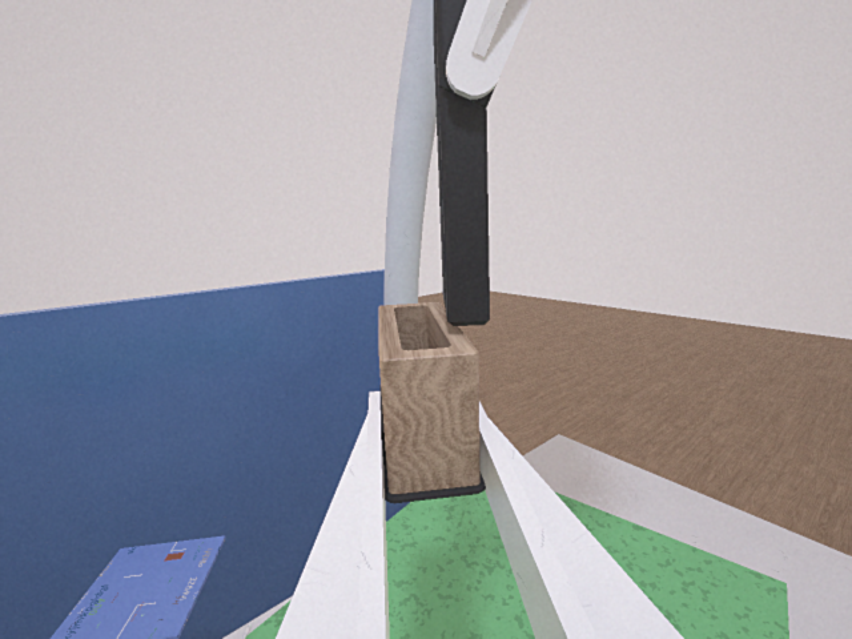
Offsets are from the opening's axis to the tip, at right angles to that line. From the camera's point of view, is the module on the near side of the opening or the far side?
The far side.
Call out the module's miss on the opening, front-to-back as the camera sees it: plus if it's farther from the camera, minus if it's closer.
+10 mm
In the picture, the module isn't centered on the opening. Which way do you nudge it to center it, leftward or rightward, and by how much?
Leftward, 14 mm
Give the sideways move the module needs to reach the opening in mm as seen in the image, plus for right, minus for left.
-14 mm
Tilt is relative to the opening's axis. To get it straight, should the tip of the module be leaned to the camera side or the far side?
Lean it 3° to the far side.
